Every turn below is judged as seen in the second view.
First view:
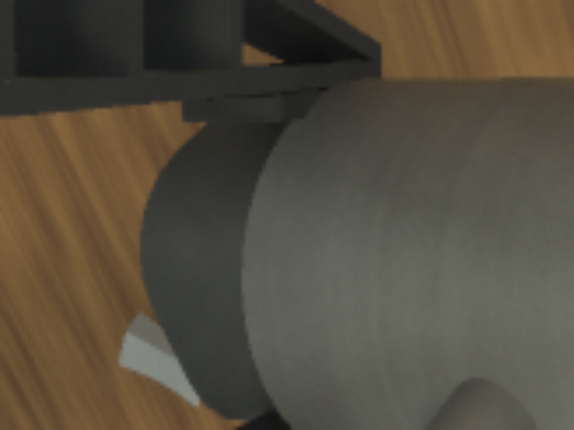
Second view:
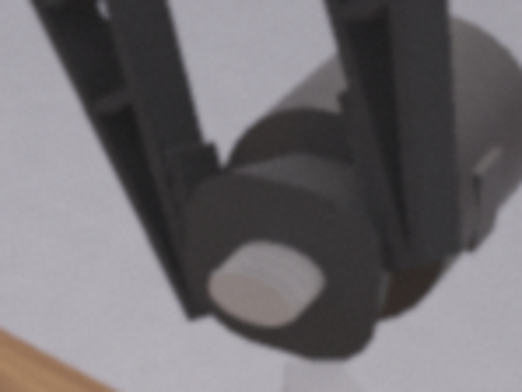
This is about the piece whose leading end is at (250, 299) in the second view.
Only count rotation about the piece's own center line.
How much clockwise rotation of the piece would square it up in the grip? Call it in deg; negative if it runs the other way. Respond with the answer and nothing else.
-30.4
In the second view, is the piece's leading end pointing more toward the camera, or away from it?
toward
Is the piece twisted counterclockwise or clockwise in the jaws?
clockwise
